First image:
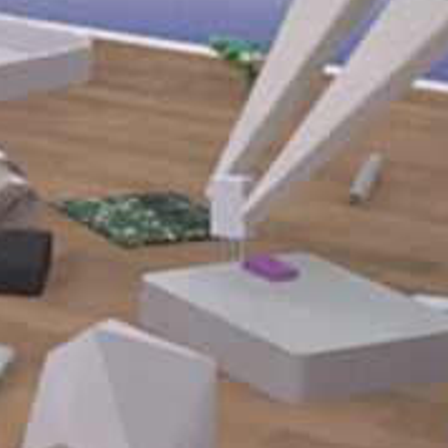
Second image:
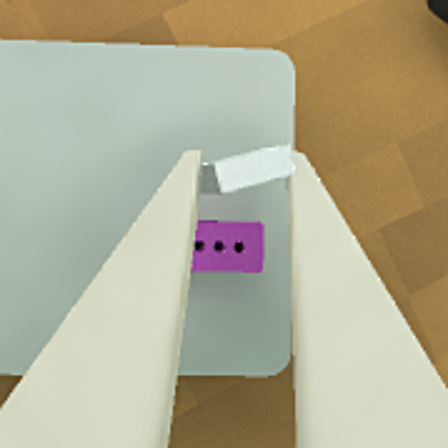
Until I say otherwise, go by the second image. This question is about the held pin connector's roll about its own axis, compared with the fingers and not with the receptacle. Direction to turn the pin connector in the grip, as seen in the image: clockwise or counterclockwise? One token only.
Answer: clockwise
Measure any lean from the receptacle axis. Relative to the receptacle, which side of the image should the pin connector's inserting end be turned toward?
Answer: Right
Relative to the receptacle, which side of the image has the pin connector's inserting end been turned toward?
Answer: Left
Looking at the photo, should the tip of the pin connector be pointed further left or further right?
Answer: It should be pointed further right.
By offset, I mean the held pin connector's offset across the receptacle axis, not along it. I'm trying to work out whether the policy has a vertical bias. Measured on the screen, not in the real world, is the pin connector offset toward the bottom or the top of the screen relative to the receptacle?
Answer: Top
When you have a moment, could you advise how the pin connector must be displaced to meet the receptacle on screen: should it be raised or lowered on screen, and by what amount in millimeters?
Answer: Lowered, 13 mm
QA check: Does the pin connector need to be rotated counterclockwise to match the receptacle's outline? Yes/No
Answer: No
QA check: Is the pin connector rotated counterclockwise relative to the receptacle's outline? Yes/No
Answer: Yes
